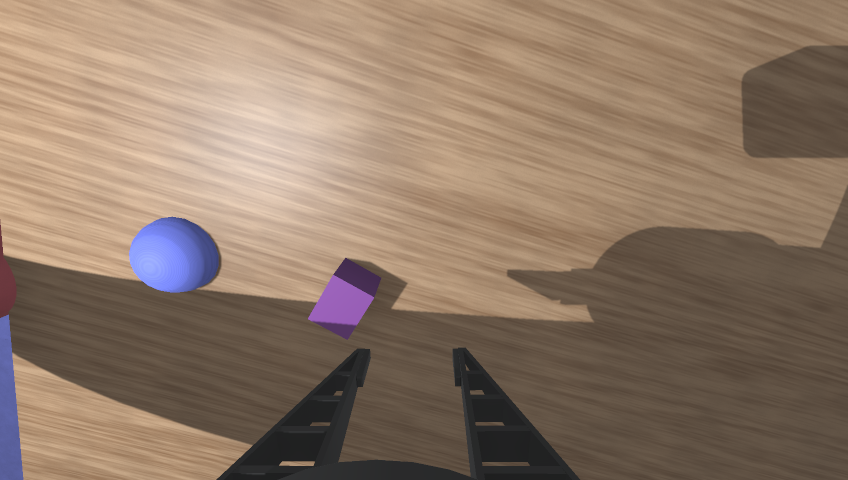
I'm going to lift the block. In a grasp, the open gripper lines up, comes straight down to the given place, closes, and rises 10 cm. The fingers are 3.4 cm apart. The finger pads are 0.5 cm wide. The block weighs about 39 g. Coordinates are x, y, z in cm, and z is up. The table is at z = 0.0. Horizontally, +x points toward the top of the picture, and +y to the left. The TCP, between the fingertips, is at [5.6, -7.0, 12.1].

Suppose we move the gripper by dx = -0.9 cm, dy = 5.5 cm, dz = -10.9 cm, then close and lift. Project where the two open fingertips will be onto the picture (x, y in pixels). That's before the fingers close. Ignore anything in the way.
[324, 271] and [369, 270]

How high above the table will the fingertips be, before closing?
1.2 cm

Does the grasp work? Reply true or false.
false

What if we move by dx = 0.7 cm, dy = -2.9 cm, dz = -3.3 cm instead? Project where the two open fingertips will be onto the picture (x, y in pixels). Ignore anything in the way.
[439, 302] and [506, 301]

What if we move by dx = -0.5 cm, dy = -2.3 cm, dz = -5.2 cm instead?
[427, 304] and [487, 303]

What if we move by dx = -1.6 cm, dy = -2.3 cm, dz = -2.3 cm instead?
[426, 353] and [495, 352]

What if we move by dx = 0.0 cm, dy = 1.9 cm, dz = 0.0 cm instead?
[325, 351] and [406, 351]
